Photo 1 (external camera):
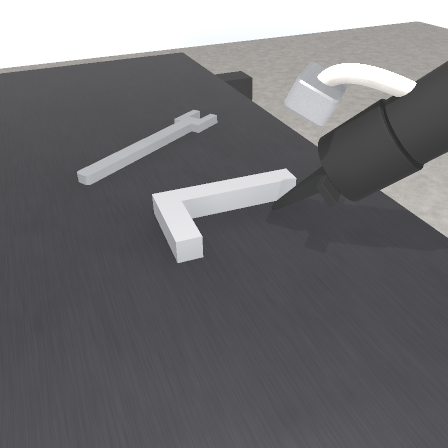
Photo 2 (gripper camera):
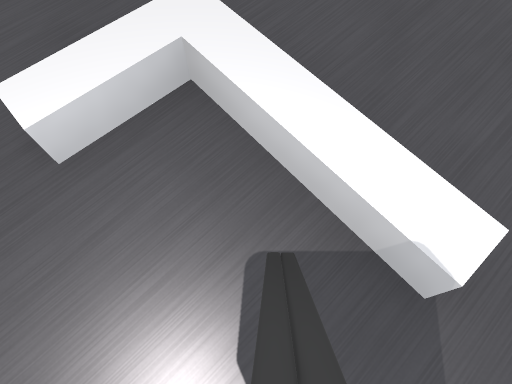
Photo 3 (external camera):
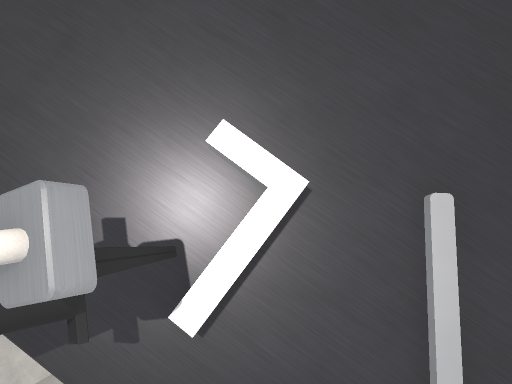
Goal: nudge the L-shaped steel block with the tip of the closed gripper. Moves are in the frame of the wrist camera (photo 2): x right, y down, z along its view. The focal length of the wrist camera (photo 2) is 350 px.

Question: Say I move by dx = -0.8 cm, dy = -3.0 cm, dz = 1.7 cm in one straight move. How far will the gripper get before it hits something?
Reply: All the way

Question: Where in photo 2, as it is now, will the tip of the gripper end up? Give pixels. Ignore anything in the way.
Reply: [251, 158]

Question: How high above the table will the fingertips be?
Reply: 0.9 cm
